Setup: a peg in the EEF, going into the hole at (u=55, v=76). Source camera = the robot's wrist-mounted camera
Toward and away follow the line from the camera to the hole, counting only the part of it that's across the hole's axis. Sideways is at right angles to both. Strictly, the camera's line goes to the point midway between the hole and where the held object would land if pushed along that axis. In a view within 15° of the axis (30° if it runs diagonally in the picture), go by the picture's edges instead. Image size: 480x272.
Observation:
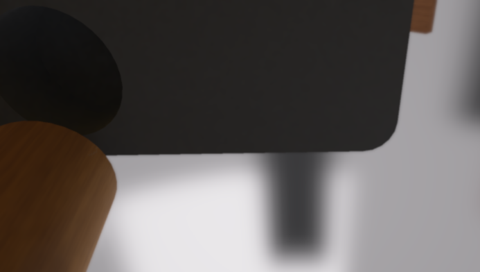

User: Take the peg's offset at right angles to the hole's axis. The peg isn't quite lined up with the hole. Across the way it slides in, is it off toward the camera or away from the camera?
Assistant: away
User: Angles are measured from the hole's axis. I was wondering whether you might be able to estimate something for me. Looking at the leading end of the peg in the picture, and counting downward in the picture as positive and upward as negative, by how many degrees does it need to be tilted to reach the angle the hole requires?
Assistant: +7°
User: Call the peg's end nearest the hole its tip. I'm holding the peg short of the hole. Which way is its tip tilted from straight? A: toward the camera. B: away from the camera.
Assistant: B
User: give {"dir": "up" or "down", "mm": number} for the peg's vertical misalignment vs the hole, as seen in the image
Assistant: {"dir": "down", "mm": 14.0}
